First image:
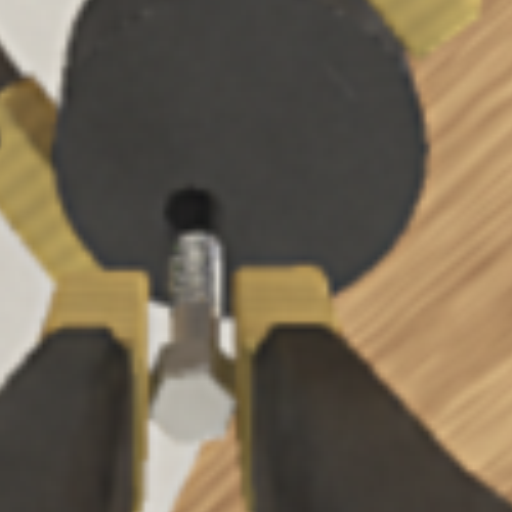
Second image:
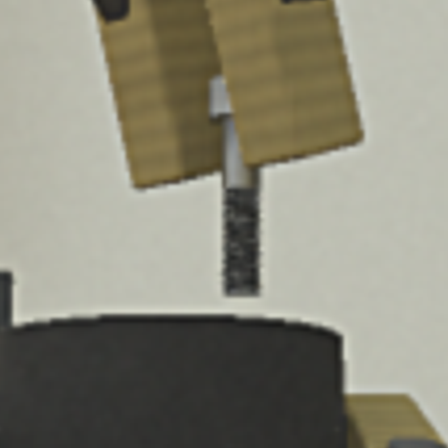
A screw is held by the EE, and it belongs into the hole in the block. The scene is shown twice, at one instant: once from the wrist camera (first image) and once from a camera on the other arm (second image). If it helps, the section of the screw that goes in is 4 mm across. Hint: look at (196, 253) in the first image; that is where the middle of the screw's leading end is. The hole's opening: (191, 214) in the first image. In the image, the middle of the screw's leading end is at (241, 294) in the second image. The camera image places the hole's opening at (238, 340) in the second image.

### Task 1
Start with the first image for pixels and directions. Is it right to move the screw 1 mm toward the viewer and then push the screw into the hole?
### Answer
Yes. It's already straight, so go ahead.
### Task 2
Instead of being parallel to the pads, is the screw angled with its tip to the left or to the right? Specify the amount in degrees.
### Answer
2° right
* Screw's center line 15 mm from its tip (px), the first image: (193, 360)
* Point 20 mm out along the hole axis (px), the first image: (193, 353)
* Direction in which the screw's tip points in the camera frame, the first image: [0.02, -0.35, 0.94]
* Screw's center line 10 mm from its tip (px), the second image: (242, 189)
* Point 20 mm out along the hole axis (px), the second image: (235, 129)
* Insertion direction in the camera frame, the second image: [0.00, 0.95, -0.31]
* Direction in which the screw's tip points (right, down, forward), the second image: [-0.02, 0.96, -0.29]
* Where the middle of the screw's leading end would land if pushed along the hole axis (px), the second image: (242, 341)
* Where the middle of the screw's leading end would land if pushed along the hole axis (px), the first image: (195, 226)
